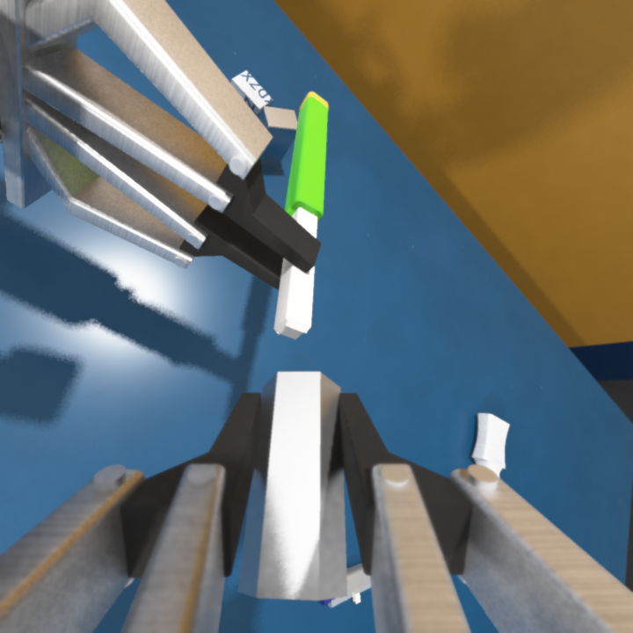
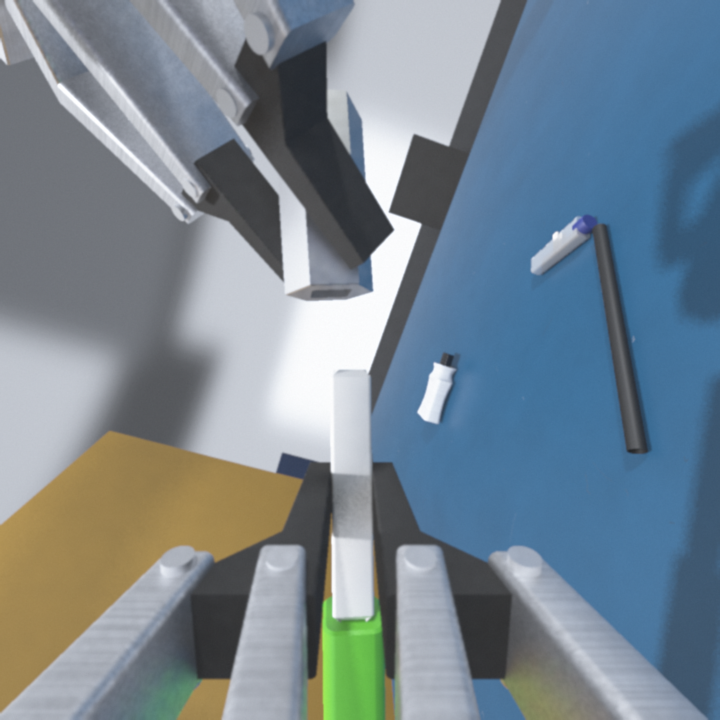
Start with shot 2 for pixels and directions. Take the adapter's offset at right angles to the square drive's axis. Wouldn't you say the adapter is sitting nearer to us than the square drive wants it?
No
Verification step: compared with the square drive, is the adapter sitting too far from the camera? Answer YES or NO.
YES
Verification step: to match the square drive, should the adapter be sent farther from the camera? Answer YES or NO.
NO
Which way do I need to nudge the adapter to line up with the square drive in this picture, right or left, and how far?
Right, 5 mm
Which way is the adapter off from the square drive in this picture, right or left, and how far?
Left, 5 mm
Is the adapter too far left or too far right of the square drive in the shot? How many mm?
Left, 5 mm
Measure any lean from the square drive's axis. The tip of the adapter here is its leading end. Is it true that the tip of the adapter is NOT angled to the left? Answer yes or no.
yes
